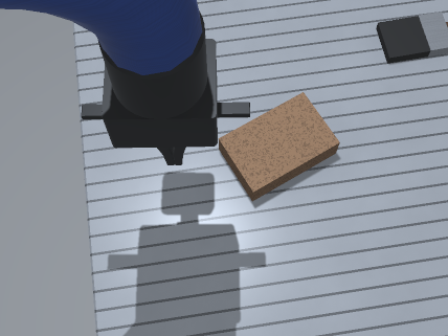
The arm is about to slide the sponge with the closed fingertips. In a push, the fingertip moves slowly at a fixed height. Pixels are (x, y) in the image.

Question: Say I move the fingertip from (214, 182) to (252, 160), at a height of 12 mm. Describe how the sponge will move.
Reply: It slides along with almost no turn.
